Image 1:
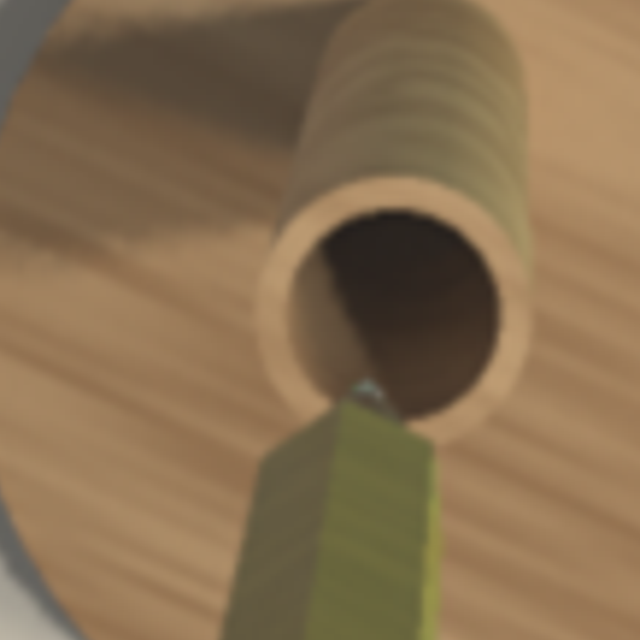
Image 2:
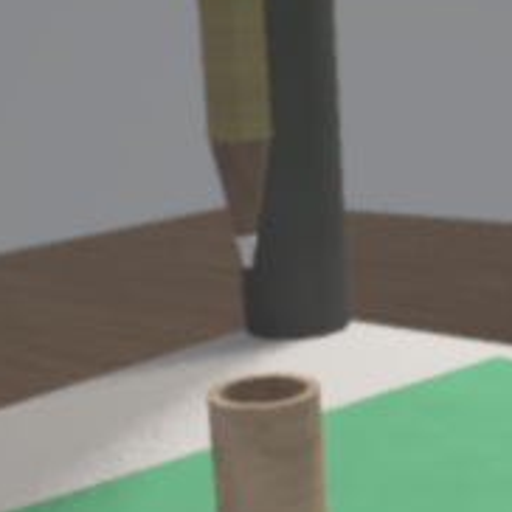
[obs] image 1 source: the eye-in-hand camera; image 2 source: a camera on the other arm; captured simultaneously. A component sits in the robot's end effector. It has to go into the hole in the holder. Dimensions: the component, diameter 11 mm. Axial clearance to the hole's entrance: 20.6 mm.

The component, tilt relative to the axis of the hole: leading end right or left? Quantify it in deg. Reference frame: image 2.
0 deg

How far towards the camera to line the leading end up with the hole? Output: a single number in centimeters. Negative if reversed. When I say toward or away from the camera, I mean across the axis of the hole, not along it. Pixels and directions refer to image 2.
0.0
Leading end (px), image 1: [367, 392]
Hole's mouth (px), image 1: [393, 315]
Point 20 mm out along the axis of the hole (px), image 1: [382, 402]
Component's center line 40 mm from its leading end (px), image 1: [334, 624]
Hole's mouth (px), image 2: [263, 389]
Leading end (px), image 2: [248, 266]
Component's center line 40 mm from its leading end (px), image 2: [230, 8]
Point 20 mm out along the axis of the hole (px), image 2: [255, 269]
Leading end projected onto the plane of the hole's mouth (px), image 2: [256, 390]
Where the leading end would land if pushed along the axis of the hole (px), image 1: [379, 303]
